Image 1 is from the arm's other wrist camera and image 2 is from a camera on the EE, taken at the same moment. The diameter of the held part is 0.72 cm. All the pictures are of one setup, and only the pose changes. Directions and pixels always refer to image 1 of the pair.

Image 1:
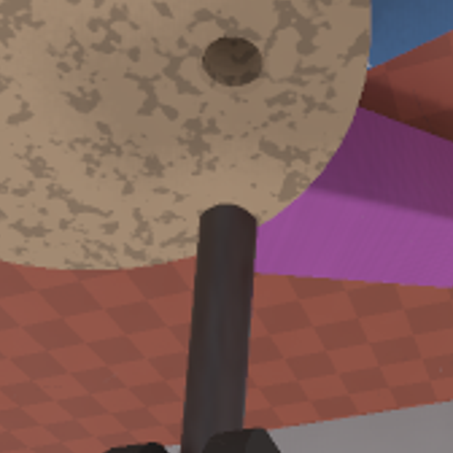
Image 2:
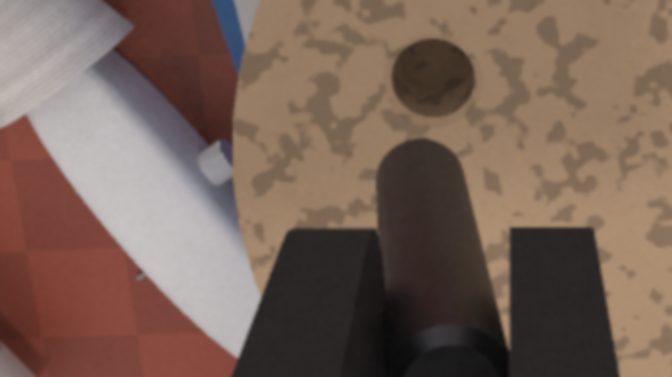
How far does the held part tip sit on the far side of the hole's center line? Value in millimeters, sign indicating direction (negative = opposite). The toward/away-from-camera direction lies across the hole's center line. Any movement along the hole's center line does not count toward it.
+0.4
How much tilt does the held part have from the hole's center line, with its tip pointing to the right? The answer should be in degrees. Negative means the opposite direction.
+2
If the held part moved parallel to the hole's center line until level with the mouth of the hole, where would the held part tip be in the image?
(233, 68)

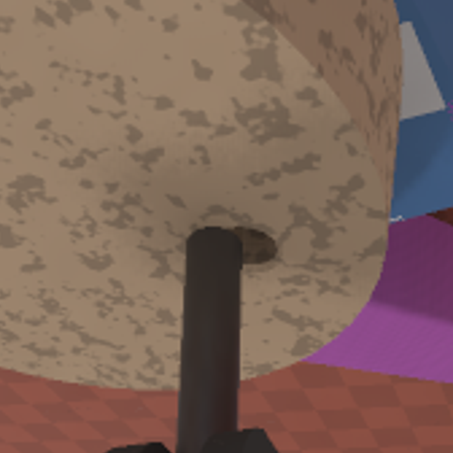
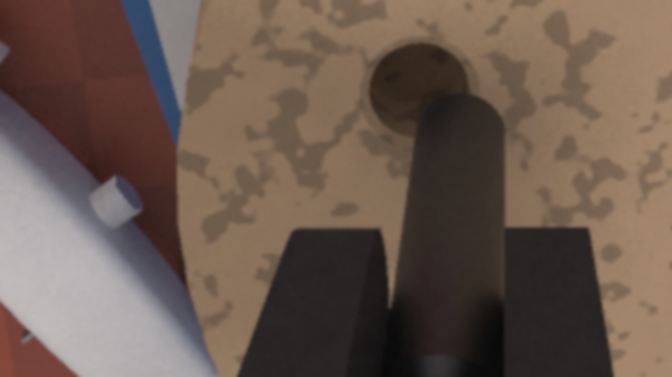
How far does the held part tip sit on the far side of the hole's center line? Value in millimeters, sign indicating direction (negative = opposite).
-1.5
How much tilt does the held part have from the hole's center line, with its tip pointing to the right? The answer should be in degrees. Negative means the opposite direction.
-6
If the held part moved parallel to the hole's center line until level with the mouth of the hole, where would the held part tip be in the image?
(215, 237)

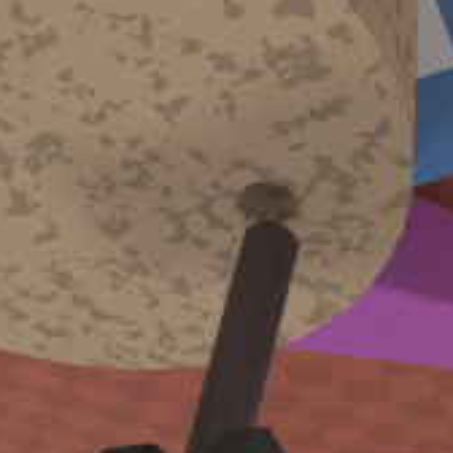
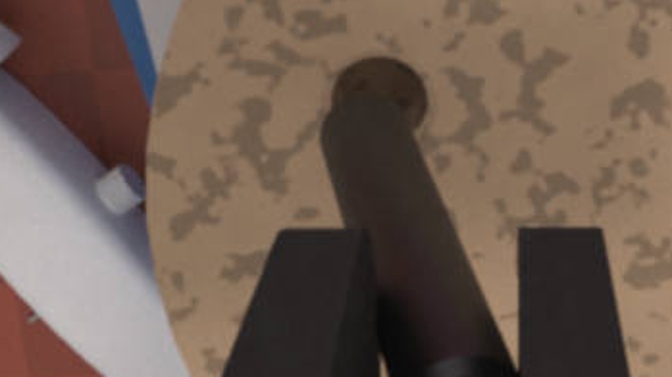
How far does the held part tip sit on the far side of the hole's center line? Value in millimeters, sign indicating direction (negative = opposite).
-0.8
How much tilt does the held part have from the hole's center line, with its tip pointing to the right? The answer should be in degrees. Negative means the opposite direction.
+8
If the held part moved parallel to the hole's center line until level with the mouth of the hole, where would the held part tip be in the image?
(276, 205)

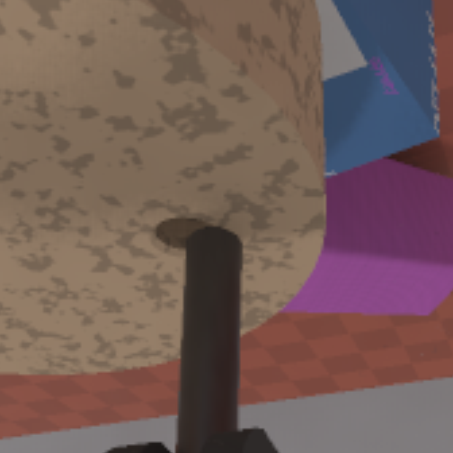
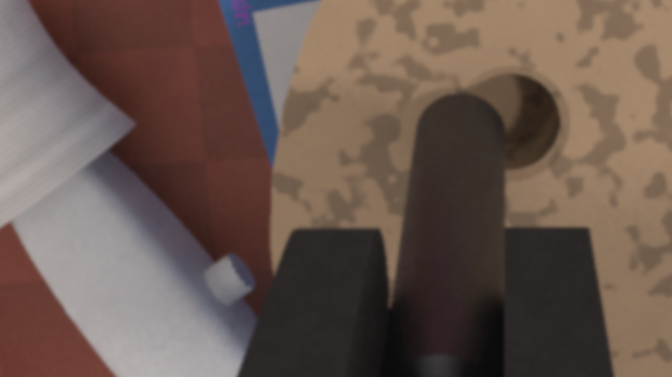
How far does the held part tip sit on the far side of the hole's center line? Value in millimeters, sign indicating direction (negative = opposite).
-1.7
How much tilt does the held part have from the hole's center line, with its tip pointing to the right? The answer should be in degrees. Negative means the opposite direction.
+1
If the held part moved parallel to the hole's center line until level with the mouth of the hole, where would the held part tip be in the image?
(214, 232)
